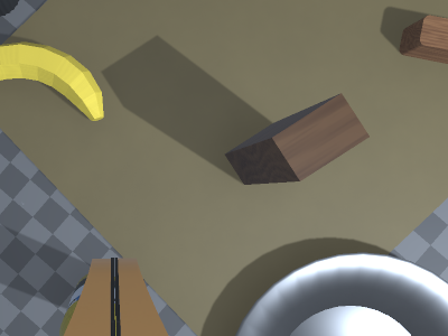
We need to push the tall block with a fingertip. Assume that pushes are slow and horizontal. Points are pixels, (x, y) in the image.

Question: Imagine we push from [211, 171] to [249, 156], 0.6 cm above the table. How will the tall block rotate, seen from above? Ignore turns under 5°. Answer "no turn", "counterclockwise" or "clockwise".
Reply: no turn
